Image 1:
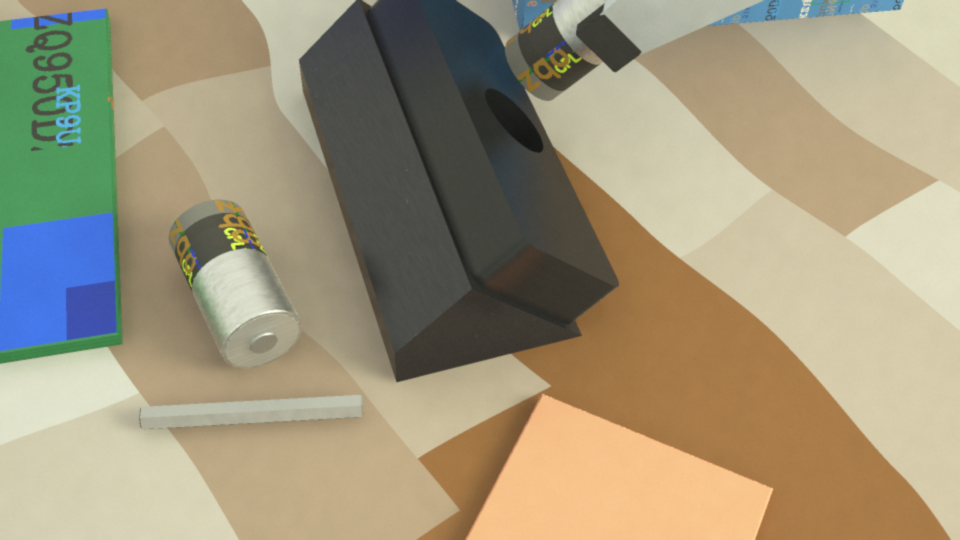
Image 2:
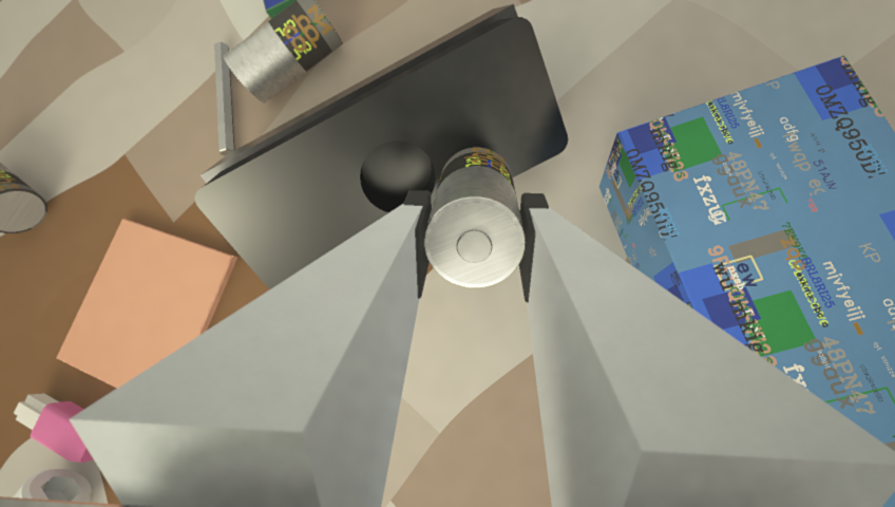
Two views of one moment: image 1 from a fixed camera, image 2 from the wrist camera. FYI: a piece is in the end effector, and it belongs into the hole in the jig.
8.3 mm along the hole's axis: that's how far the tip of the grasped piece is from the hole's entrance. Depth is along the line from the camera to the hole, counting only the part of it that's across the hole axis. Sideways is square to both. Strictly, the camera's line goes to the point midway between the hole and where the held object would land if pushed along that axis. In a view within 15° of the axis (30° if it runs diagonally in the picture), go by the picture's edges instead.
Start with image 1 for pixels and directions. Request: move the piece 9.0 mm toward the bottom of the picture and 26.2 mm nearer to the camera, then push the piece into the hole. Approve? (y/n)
No. Swing the piece's back end 4° toward the top of the picture and 11° further from the camera, pivoting on its tip. Then make that move, and guide it straight in.
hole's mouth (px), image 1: (514, 120)
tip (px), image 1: (530, 70)
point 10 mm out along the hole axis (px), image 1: (536, 100)
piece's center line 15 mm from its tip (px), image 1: (561, 45)
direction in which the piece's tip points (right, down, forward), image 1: [-0.69, 0.46, 0.56]
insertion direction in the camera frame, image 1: [-0.70, 0.59, 0.40]
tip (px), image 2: (476, 183)
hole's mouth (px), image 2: (398, 179)
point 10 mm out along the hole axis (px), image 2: (399, 187)
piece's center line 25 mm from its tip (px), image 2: (475, 209)
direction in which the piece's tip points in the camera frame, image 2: [0.06, -0.47, 0.88]
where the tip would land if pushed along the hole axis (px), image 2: (471, 176)
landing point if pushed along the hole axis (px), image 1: (513, 85)
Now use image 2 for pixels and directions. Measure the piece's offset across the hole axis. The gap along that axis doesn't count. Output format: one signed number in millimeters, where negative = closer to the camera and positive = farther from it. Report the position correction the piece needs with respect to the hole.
-9.3
